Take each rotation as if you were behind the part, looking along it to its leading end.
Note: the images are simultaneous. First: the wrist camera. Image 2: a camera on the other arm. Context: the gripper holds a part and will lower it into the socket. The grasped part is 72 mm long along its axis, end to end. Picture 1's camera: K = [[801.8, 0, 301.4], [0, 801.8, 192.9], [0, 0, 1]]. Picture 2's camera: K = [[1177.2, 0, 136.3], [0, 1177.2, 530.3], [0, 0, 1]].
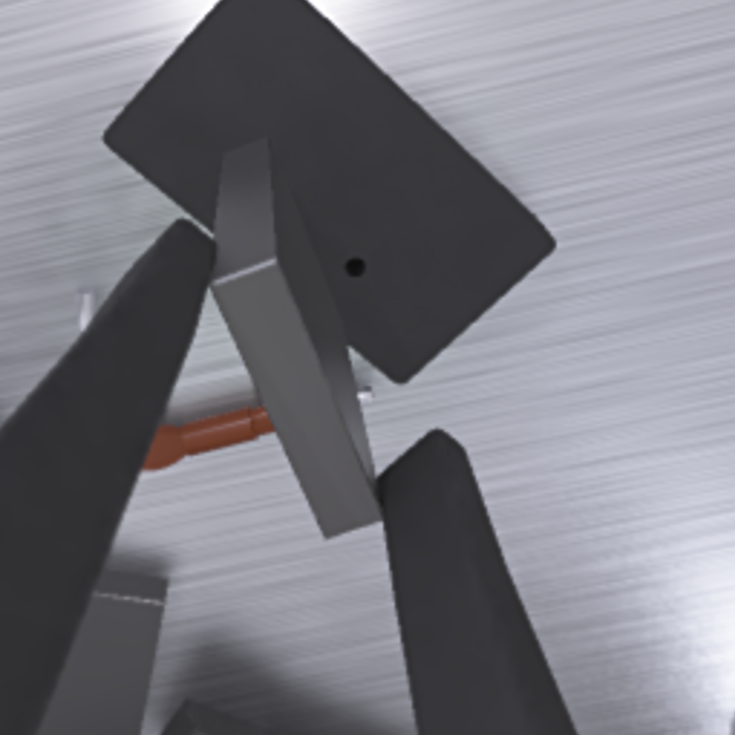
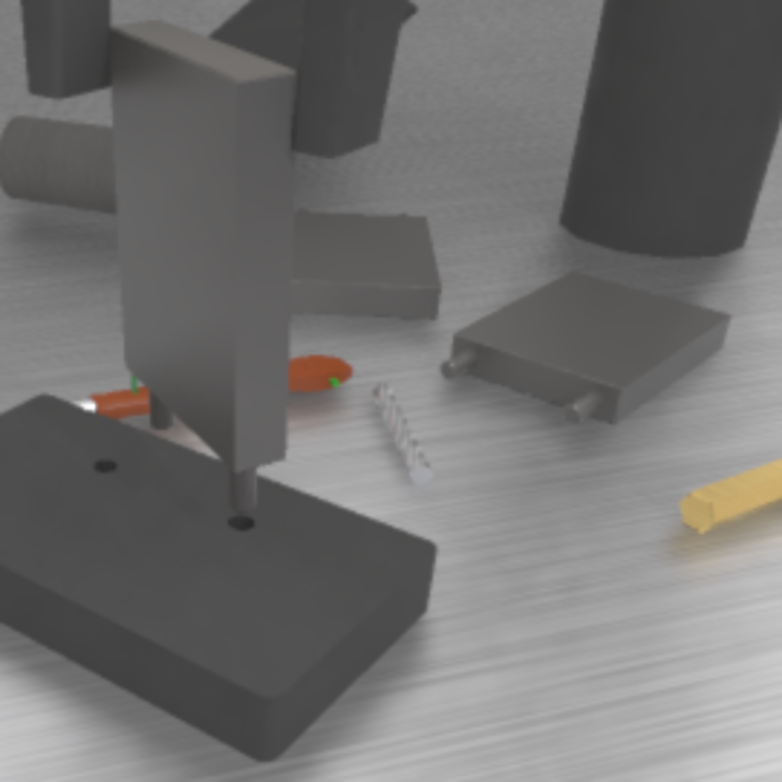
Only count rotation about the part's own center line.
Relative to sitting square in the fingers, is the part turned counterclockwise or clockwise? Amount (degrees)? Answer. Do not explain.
27° clockwise

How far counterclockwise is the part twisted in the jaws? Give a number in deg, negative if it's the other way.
-27
